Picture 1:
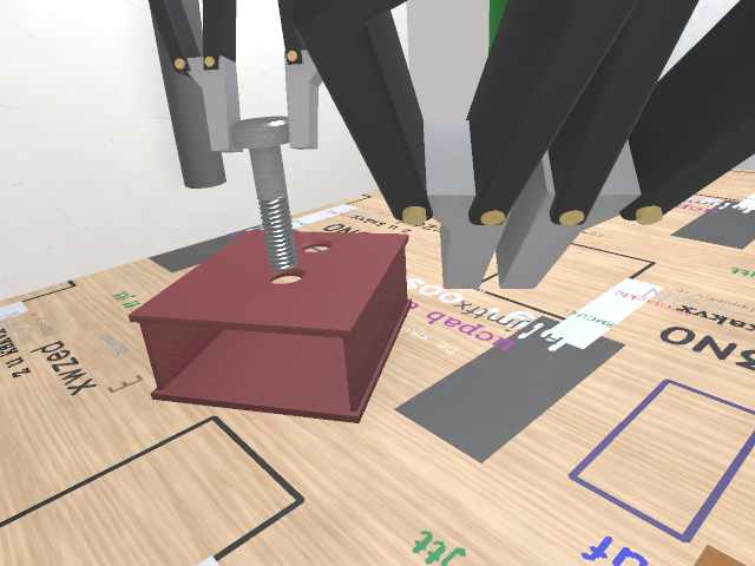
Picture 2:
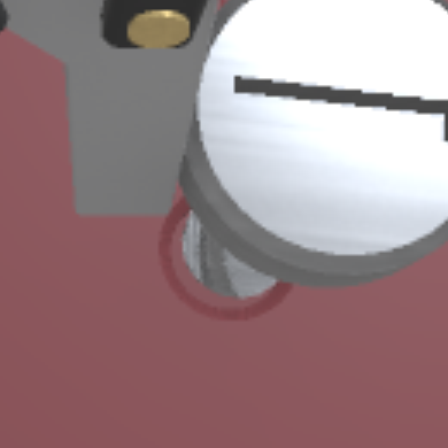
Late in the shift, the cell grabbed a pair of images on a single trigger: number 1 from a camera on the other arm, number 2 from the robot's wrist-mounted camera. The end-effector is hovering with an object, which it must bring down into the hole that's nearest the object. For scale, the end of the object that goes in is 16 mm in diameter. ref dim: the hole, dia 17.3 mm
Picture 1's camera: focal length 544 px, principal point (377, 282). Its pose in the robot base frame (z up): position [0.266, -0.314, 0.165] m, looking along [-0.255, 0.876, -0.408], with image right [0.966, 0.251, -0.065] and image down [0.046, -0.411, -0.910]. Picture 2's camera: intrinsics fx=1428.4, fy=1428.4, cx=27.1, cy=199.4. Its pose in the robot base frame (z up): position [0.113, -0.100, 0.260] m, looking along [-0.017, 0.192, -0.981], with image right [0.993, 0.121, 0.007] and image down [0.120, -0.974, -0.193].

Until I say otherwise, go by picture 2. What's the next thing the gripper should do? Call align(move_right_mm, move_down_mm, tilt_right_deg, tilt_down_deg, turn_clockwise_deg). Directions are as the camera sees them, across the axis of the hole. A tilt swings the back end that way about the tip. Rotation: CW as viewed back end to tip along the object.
align(0.2, -0.2, 1, 0, 0)
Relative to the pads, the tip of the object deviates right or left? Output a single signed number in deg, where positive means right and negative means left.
+1
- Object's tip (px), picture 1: (283, 265)
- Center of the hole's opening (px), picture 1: (285, 275)
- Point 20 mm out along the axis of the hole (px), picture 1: (280, 241)
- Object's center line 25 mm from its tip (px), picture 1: (276, 221)
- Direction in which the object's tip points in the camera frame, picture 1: [0.08, 0.91, 0.41]
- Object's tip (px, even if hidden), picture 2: (234, 244)
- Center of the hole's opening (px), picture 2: (230, 249)
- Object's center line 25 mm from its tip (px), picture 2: (260, 212)
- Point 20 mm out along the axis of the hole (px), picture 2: (252, 226)
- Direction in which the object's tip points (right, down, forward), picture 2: [0.01, 0.19, 0.98]
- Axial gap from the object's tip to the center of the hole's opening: 6 mm
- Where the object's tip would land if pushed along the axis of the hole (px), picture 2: (228, 251)
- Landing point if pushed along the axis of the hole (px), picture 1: (285, 275)
